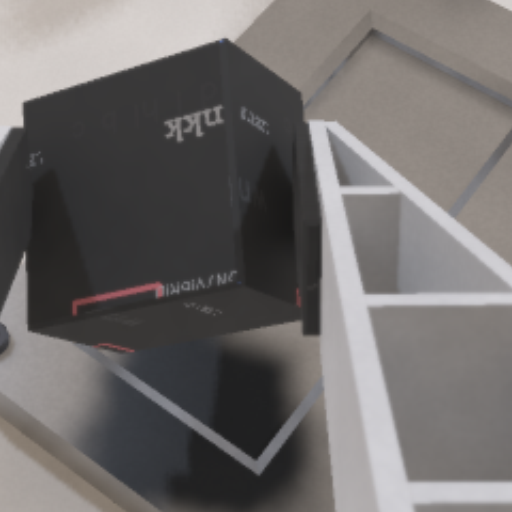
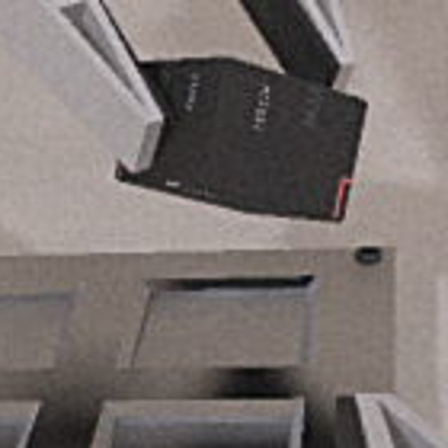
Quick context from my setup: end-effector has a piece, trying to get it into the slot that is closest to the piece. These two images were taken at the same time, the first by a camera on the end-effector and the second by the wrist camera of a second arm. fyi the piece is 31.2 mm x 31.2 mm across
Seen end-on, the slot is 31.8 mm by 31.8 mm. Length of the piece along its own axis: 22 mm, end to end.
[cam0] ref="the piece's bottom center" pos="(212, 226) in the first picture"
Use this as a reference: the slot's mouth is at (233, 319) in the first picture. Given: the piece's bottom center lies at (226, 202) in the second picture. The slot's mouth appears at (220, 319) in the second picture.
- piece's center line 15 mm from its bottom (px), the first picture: (154, 200)
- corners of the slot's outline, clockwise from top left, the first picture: (214, 199), (376, 299), (256, 456), (89, 340)
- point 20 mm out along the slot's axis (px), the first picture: (229, 254)
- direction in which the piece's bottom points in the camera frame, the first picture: [0.50, 0.23, 0.84]
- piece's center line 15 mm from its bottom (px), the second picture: (242, 120)
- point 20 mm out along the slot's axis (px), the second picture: (212, 224)
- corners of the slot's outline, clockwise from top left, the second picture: (150, 283), (306, 280), (297, 359), (127, 362)
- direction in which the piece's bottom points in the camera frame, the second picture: [-0.20, 0.97, 0.13]
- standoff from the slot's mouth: 24.5 mm
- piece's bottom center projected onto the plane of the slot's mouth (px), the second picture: (234, 320)
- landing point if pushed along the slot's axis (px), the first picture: (219, 309)
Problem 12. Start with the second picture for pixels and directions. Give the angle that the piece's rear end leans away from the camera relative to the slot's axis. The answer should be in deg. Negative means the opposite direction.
28
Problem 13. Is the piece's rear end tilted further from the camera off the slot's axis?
yes
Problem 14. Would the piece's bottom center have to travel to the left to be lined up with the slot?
yes
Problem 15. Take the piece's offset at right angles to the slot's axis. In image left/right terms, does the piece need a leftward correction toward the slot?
Yes
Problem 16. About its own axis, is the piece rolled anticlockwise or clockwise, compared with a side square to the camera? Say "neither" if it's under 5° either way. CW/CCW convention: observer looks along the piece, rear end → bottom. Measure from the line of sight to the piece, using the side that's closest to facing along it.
anticlockwise
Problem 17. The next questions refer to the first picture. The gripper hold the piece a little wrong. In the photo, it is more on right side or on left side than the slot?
Left side
